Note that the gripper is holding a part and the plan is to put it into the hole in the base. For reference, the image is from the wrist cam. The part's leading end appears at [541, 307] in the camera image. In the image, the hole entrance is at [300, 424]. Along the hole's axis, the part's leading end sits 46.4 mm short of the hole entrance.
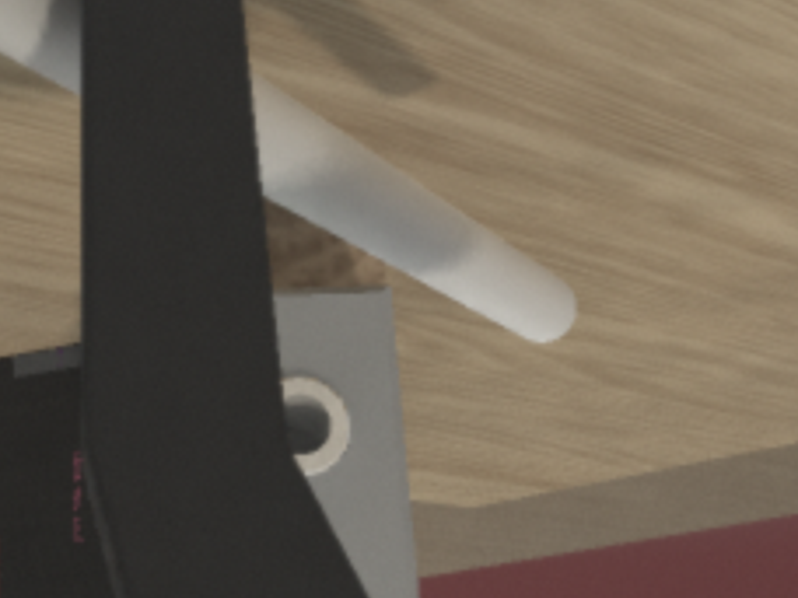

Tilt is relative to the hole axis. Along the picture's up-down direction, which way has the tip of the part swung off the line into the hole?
Upward

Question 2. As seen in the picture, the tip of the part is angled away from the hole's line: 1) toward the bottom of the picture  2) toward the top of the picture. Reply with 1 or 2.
2

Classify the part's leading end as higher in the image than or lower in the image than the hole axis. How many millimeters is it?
2 mm higher

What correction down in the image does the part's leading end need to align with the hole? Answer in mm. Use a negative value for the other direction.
2

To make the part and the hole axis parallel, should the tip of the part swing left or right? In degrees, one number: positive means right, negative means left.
-27

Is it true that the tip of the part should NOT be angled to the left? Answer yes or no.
no
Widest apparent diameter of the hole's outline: 62 px
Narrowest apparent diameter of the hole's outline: 60 px
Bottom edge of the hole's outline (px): [301, 455]
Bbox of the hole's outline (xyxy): [269, 394, 331, 454]
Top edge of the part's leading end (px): [538, 274]
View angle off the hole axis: 13 deg
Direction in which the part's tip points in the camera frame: [0.48, 0.27, 0.83]
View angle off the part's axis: 19 deg
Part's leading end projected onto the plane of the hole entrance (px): [469, 410]
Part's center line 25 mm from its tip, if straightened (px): [596, 230]
